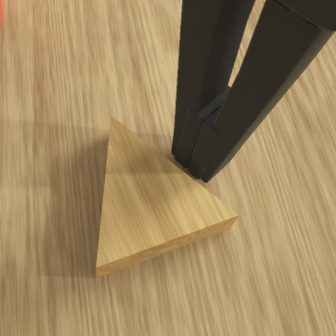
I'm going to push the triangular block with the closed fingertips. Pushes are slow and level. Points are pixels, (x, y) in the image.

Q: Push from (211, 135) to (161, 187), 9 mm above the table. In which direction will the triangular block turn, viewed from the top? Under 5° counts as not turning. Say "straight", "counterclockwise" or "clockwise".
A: straight
